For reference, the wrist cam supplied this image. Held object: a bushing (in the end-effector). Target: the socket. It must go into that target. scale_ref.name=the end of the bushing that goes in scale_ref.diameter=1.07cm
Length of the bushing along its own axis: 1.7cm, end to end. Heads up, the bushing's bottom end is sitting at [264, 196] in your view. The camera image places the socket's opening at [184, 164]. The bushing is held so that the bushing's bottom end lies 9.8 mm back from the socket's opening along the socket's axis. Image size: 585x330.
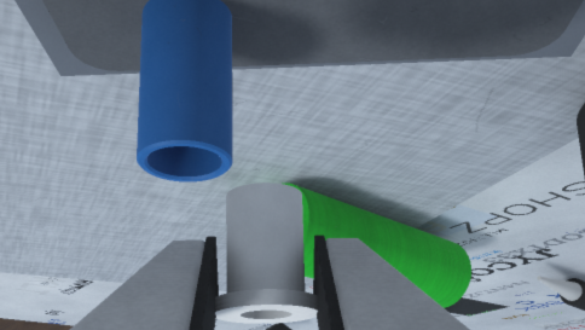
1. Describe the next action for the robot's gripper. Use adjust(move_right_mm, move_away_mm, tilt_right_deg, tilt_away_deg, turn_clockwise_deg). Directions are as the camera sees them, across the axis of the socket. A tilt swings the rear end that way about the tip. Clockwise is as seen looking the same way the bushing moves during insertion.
adjust(-11.8, 11.0, 0, -2, 0)
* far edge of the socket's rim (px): [186, 179]
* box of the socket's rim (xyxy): [147, 147, 222, 179]
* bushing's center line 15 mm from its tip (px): [266, 301]
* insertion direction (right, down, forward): [-0.01, -0.96, 0.27]
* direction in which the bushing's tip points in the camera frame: [-0.02, -0.97, 0.23]
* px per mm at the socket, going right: 6.3
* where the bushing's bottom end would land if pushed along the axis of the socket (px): [263, 133]
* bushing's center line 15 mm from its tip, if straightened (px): [265, 300]
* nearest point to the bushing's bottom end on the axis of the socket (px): [183, 222]
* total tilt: 2°
